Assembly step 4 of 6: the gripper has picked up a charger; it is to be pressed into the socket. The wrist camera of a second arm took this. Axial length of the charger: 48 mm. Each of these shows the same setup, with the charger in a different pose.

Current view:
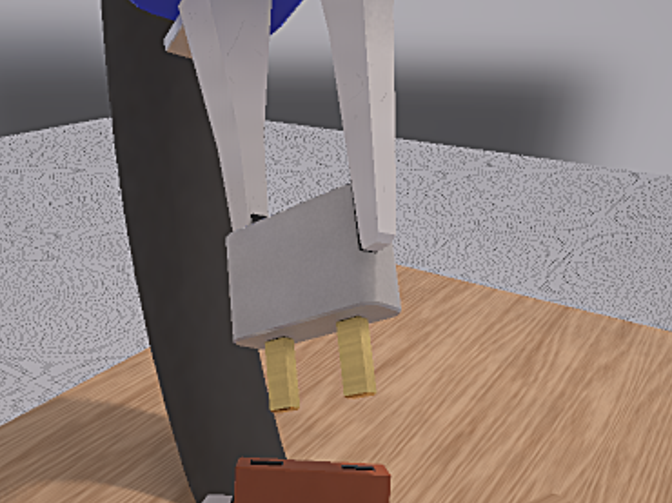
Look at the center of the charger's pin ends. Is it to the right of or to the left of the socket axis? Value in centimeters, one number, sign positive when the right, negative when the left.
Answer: 0.15
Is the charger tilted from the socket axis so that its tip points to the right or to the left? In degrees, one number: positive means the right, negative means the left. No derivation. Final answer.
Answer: 8
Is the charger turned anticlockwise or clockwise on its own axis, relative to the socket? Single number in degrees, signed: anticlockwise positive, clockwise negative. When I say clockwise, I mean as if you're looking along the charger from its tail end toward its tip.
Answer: -38
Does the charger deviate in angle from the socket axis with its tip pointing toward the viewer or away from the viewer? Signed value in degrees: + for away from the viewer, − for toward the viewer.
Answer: -14
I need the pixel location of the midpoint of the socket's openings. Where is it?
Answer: (312, 465)
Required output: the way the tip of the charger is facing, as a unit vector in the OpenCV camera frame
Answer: [0.08, 0.97, -0.23]

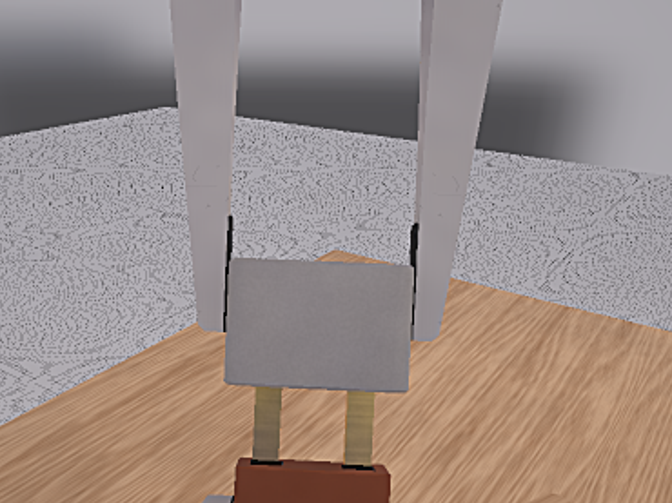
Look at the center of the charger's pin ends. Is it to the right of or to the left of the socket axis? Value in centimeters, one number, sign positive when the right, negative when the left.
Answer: -0.03
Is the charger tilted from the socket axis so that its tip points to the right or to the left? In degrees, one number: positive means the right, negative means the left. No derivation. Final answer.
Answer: 0
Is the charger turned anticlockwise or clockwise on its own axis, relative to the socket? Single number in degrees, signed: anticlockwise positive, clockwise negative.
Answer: 0
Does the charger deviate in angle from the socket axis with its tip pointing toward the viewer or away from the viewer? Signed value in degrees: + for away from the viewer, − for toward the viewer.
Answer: 0
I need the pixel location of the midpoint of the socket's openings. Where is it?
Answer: (312, 465)
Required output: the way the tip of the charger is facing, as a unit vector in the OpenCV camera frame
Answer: [-0.04, 1.00, 0.02]

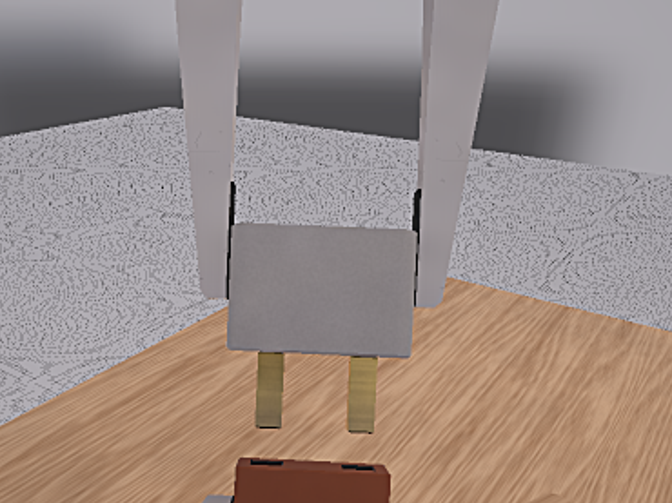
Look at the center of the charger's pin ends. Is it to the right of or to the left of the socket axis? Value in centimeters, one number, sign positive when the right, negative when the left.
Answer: 0.00
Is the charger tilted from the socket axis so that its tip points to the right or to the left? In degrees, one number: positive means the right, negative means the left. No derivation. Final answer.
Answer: 0
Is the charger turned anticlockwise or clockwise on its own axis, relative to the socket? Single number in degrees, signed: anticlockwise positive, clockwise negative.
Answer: 0
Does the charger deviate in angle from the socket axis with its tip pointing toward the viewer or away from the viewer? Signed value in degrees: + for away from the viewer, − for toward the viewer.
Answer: 0
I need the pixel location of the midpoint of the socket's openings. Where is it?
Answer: (312, 465)
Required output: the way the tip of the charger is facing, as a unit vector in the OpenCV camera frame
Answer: [-0.04, 1.00, 0.02]
